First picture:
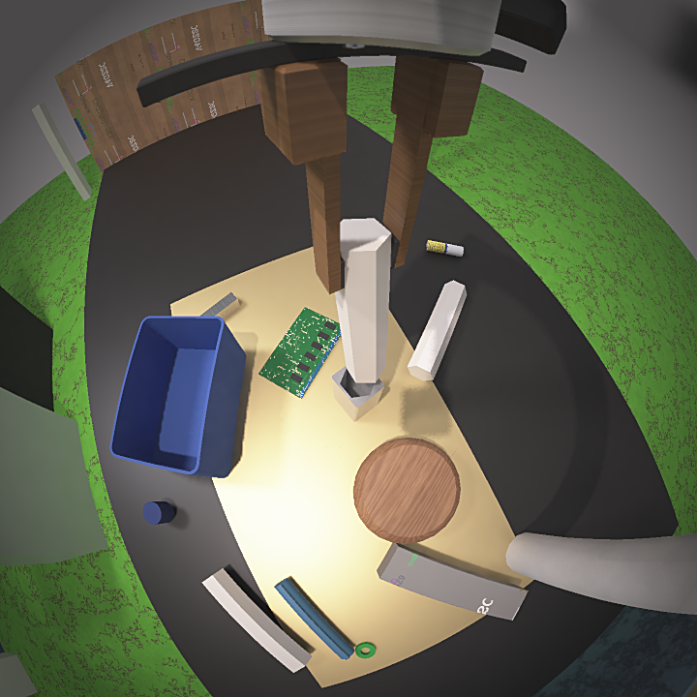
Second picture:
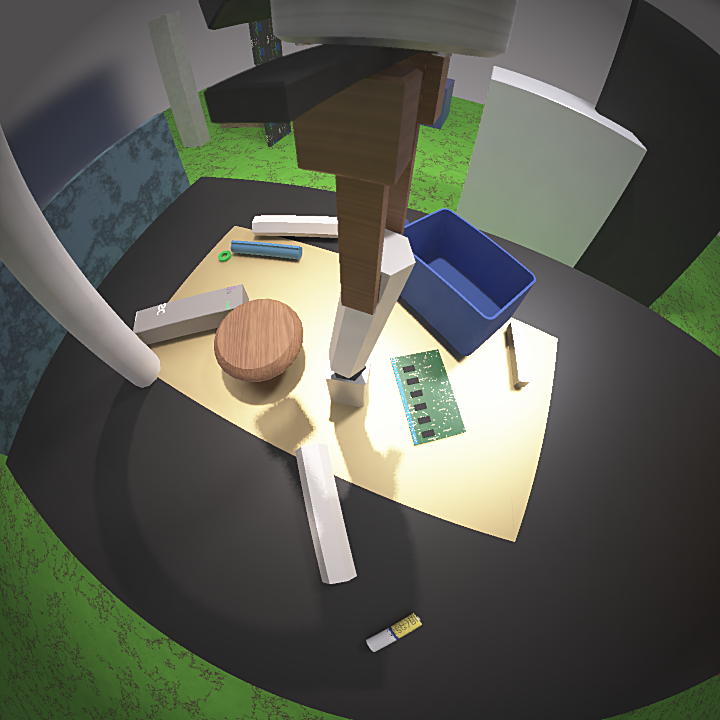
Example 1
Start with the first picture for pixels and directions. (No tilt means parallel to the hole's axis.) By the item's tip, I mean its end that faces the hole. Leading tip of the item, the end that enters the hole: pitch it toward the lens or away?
Away

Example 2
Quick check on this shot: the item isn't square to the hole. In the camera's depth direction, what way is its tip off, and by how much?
Toward the camera, 7°

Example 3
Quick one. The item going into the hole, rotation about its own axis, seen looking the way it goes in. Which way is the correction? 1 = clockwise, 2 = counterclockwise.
2

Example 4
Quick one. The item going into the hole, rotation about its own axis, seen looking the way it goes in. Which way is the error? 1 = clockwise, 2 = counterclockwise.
1

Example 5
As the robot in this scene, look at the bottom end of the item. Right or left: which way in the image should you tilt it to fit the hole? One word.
left

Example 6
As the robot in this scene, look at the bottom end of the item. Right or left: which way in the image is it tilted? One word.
right

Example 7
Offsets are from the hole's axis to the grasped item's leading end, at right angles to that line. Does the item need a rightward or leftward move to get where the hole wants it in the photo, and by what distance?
Leftward, 4 mm

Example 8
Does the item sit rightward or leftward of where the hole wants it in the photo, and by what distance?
Rightward, 4 mm

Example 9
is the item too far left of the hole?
no

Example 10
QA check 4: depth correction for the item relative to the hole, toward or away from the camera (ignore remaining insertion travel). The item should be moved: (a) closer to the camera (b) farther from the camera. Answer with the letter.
a

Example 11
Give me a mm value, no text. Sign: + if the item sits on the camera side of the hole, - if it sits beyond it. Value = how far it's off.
-4
